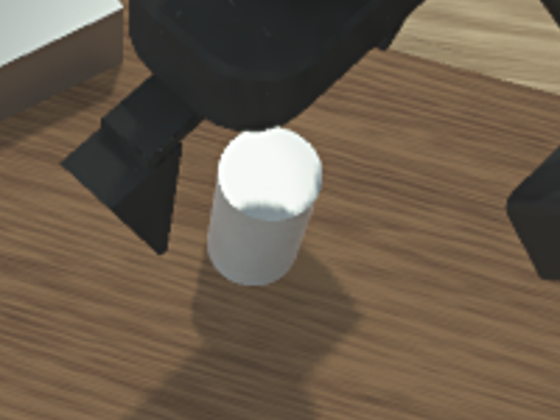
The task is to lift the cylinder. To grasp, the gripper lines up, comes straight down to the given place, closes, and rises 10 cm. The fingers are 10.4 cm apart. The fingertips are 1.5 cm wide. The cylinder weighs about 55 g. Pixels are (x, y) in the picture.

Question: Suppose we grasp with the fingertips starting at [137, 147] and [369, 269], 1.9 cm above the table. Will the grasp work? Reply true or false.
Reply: true
